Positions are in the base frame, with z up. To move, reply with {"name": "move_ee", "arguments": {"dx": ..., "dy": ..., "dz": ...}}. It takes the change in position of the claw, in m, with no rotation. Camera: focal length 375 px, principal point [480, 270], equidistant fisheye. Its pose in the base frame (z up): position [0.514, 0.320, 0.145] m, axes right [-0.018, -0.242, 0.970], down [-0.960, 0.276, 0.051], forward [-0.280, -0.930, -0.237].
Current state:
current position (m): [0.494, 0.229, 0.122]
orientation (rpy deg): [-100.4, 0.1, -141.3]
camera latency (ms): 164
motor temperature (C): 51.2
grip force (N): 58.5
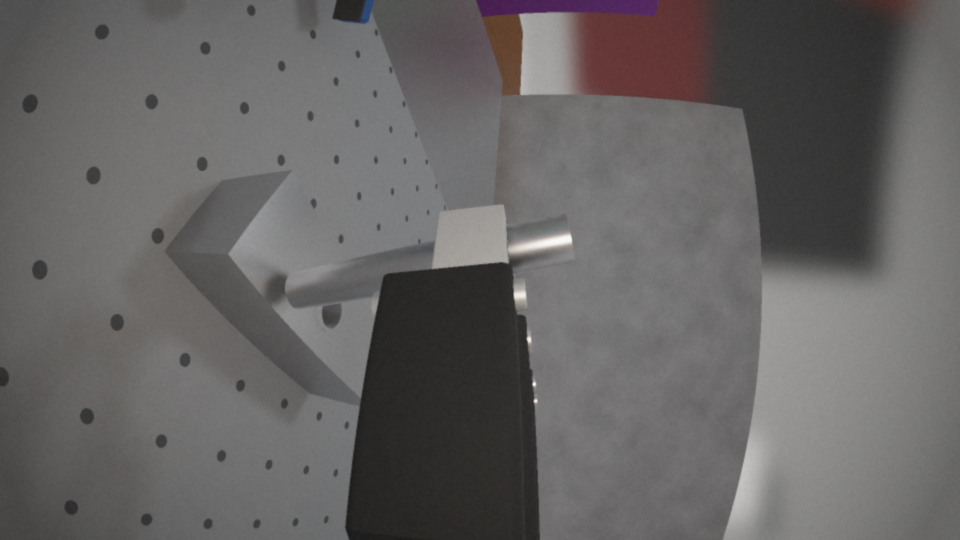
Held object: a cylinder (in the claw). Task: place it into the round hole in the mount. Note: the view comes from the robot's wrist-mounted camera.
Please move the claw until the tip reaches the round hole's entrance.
{"name": "move_ee", "arguments": {"dx": -0.015, "dy": -0.021, "dz": -0.004}}

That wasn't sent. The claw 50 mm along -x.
{"name": "move_ee", "arguments": {"dx": -0.050, "dy": 0.000, "dz": 0.000}}
